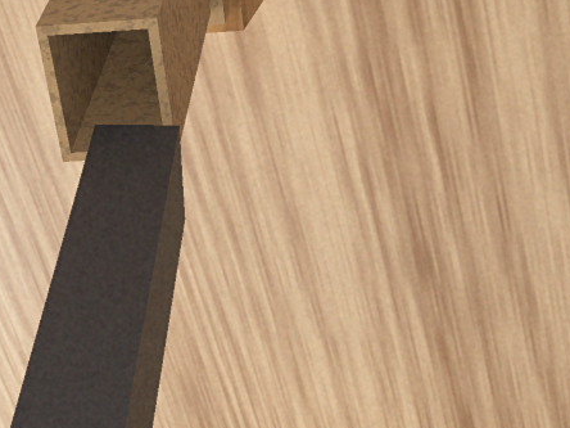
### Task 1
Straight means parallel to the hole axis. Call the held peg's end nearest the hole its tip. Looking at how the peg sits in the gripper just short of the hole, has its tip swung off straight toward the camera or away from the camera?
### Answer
Its tip has swung 4° toward the camera.
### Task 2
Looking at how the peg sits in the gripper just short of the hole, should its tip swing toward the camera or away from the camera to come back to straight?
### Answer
Its tip should swing 4° away from the camera.
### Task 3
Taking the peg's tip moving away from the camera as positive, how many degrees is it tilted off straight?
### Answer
-4°
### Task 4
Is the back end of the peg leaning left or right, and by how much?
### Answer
Right, 2°
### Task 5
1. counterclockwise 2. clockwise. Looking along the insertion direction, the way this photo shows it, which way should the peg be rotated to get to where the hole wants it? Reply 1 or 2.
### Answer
1
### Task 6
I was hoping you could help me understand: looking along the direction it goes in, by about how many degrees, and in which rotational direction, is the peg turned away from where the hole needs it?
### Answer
5° clockwise
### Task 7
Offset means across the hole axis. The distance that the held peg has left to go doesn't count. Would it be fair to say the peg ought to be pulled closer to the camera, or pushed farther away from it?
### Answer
pulled
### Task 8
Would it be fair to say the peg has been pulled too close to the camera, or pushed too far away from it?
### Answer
pushed
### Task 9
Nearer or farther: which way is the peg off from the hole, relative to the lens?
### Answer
Farther
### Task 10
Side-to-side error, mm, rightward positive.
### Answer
7 mm
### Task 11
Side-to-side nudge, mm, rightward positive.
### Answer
-7 mm
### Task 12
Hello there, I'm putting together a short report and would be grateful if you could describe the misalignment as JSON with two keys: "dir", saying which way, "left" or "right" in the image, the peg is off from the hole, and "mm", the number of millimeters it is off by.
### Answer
{"dir": "right", "mm": 7}
